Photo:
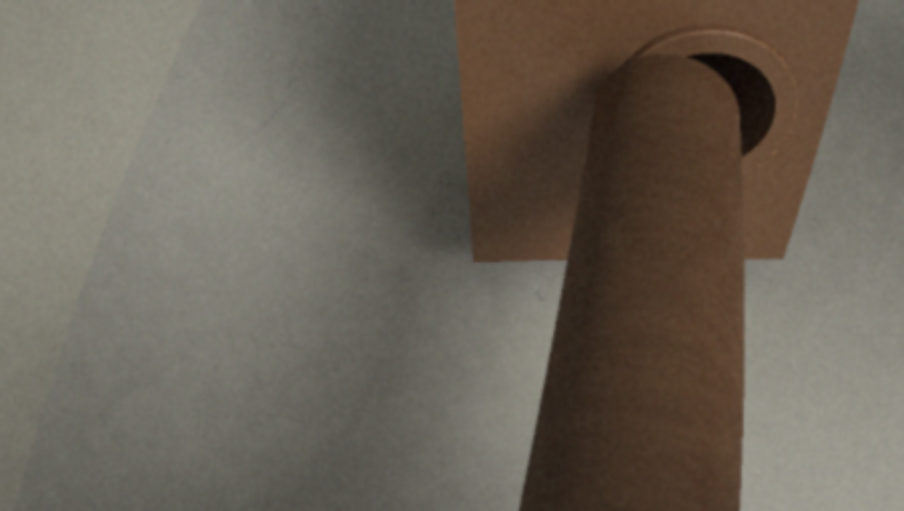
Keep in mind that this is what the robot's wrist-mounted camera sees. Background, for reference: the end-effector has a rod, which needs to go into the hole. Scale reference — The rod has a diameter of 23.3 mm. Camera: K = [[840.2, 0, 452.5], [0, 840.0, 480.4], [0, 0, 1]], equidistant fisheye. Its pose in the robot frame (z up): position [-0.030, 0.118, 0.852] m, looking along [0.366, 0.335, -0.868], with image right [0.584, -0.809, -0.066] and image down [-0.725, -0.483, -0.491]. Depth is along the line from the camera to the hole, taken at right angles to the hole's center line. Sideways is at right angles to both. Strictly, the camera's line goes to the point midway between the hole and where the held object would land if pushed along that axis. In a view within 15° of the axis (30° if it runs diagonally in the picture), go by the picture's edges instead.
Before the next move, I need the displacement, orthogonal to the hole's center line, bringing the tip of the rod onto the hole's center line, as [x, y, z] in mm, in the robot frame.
[4.6, -6.4, -3.2]
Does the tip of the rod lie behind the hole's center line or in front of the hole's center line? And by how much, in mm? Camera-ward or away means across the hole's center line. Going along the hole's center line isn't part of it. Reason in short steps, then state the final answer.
Tip at (667, 115), hole at (705, 113)
Gap along the axis ≈ 5.2 mm
Pushed straight in, it lands at (661, 97)
Its miss has a component of 27.9 px toward the viewer
Scale that way ≈ 4.73 px/mm
Offset = 27.9 / 4.73 = 5.9 mm
Answer: 5.9 mm in front
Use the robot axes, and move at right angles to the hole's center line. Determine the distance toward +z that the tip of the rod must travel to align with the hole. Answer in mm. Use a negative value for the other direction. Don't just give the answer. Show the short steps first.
Move to the right ≈ 6.2 mm, along [0.54, -0.75, 0.37]
Move away from the viewer ≈ 5.9 mm, along [0.22, -0.30, -0.93]
z: 6.2 × 0.37 + 5.9 × -0.93 = -3.2 mm
Answer: -3.2
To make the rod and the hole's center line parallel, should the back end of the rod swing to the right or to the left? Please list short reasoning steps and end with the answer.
Tip at (667, 115)
50 mm back along its center line: (648, 349)
If it were straight, that would be at (733, 359)
The difference has a component of 77.3 px to the left
At about 8.13 px/mm, that's 77.3 / 8.13 = 9.5 mm
Its back end leans asin(9.5 / 50) = 11° that way, so its tip points to the right
Answer: right
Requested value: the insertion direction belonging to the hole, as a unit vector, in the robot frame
[0.81, 0.59, 0.00]
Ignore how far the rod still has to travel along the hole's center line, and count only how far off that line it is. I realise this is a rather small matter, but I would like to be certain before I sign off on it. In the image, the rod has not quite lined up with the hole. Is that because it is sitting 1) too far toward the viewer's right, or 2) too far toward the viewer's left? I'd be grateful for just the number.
2
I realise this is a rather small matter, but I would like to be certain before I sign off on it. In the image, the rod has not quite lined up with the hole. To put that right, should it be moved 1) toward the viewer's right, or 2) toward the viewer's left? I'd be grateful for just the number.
1
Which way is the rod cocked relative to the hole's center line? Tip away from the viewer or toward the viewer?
away
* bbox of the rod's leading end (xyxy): [595, 54, 738, 171]
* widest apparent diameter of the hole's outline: 144 px
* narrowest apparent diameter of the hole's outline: 114 px
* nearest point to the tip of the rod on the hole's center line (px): (711, 131)
